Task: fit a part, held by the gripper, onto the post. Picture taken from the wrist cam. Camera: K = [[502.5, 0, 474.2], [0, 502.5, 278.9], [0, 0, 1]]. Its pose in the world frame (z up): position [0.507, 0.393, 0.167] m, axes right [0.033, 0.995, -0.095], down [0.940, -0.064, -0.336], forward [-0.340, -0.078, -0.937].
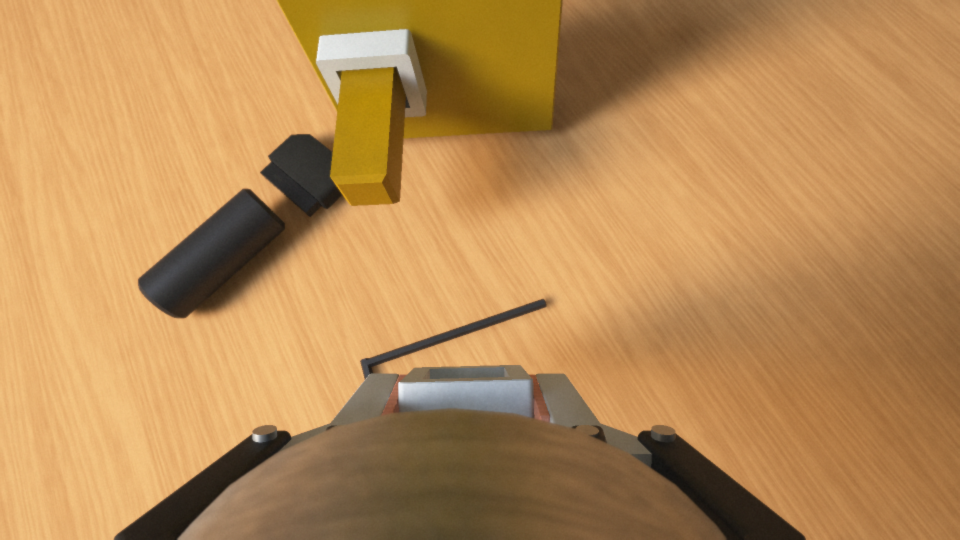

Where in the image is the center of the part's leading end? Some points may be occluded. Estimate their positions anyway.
[466, 372]
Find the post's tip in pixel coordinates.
[366, 194]
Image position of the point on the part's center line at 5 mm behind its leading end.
[466, 390]
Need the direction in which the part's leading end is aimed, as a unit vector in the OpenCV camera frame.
[-0.03, -1.00, 0.06]
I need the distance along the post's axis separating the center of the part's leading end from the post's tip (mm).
64
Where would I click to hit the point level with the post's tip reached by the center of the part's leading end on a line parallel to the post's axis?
[467, 172]
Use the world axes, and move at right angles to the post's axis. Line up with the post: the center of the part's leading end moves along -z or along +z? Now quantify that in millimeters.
11 mm -z
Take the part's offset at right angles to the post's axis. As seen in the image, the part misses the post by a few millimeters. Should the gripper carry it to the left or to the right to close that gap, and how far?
To the left, 33 mm
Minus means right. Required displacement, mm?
33 mm
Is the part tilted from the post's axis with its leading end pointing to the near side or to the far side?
Near side
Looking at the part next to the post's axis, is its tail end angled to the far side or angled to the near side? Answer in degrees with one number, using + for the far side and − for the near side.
15.9
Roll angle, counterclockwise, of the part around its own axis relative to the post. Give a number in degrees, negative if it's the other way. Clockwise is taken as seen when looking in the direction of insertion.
-5.5
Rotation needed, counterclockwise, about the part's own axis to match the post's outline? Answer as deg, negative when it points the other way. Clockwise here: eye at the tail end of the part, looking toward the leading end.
5.5
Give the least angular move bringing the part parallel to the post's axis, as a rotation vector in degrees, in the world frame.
[-1, -16, 0]
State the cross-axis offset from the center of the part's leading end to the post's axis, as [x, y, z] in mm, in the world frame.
[-1.2, -36.6, -10.9]
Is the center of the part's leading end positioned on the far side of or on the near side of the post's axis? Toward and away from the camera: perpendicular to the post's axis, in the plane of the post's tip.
Near side
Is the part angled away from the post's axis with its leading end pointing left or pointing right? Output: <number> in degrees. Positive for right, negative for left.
-3.6
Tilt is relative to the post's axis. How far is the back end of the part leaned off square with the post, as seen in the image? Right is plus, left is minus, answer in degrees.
3.6°
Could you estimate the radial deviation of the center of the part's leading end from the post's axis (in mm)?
38
